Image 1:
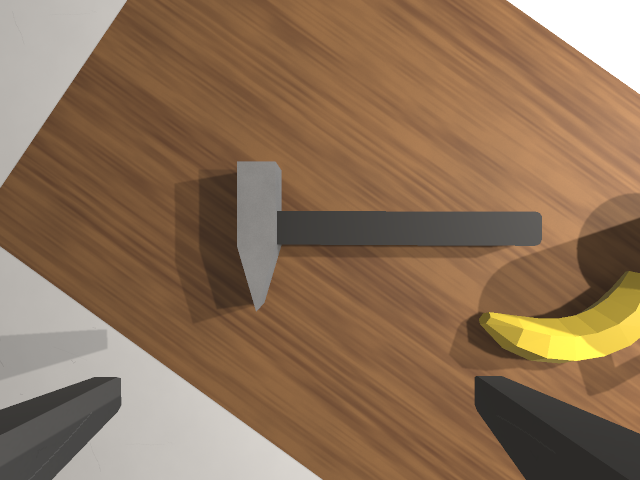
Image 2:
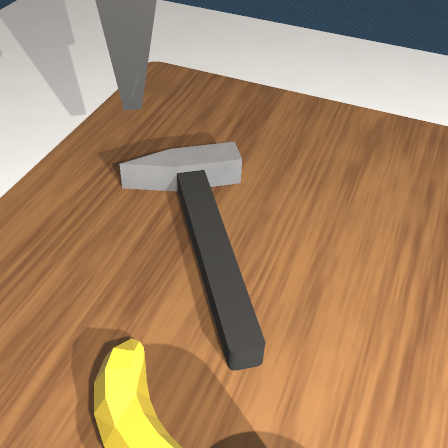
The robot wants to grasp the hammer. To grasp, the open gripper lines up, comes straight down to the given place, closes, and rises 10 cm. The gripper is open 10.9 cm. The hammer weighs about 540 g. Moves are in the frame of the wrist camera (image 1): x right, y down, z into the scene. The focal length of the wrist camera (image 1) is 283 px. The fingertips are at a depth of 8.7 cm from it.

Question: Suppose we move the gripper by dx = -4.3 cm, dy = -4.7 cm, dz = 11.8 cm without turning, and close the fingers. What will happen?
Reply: It's held firmly, and lifts cleanly.

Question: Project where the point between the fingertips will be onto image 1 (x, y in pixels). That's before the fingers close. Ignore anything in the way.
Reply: (249, 239)

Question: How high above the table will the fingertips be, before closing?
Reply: 2.3 cm
